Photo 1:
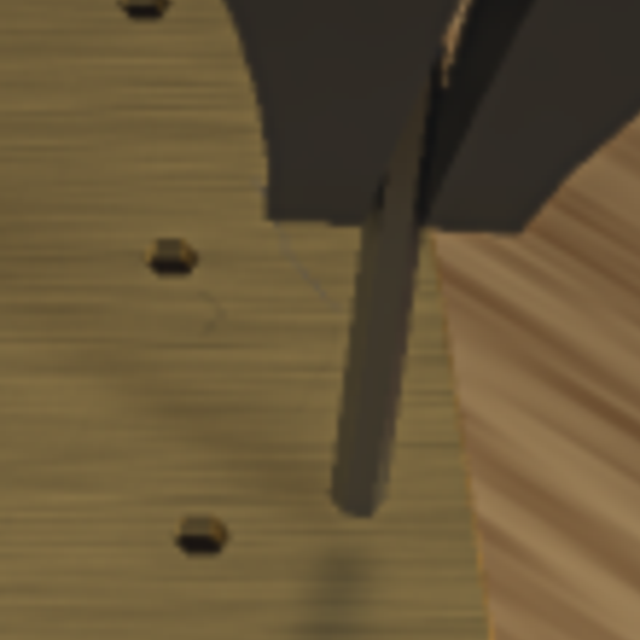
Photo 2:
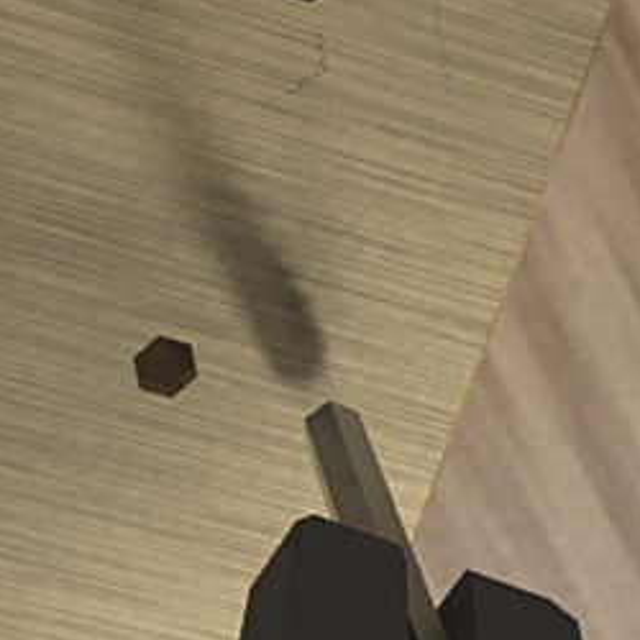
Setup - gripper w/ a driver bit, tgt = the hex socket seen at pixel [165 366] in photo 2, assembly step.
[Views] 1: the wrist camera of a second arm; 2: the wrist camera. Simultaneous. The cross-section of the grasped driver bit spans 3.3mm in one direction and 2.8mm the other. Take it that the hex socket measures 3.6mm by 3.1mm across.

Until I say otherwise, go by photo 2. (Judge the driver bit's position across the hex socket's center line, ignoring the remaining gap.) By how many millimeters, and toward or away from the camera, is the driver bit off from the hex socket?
5.4 mm away from the camera.
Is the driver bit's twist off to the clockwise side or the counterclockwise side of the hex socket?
clockwise
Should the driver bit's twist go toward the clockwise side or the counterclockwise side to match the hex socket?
counterclockwise
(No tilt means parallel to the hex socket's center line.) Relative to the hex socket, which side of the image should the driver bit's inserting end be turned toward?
Left
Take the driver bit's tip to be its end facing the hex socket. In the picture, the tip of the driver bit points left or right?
right
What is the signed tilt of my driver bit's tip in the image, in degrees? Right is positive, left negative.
2°
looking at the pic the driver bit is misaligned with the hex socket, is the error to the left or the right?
to the right
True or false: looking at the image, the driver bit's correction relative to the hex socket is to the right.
False
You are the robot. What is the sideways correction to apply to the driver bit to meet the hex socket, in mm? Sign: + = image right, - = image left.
-7.0 mm
